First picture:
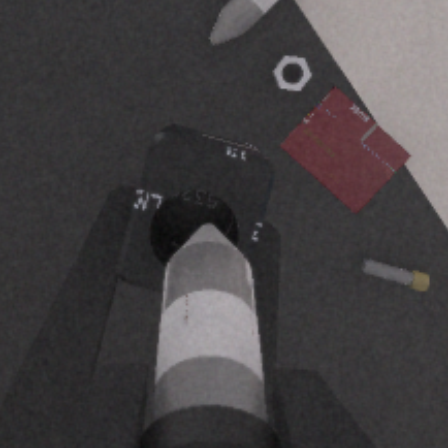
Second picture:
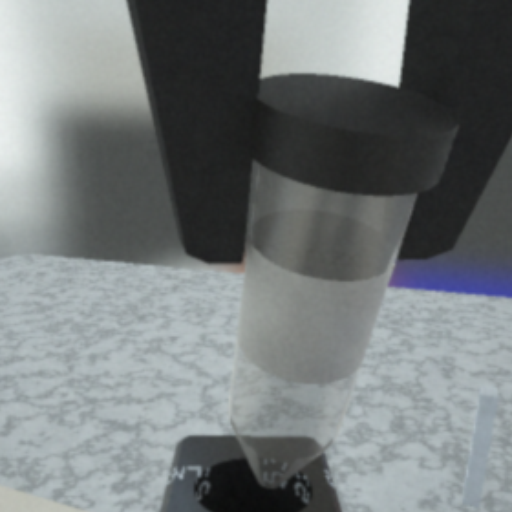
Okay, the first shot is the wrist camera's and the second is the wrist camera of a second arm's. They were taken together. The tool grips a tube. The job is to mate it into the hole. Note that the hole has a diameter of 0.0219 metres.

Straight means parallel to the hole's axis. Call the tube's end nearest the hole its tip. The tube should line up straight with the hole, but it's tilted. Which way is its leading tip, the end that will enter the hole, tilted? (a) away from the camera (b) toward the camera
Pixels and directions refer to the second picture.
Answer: a

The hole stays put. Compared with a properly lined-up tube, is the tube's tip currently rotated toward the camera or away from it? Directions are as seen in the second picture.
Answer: The tip is rotated 21° away from the camera.

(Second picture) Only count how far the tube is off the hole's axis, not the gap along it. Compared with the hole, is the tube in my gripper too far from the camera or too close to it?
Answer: It's too far from the camera.

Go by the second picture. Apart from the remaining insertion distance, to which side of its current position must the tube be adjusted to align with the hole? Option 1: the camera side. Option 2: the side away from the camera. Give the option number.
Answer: 1

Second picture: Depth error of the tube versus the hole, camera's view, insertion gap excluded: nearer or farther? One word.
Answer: farther

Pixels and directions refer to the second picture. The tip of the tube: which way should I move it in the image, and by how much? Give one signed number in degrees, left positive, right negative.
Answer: -6°

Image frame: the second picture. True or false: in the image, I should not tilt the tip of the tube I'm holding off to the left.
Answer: True

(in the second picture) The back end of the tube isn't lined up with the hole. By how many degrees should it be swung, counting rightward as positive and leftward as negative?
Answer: -6°

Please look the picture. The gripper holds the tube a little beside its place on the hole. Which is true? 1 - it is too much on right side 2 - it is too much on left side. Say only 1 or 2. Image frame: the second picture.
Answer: 1
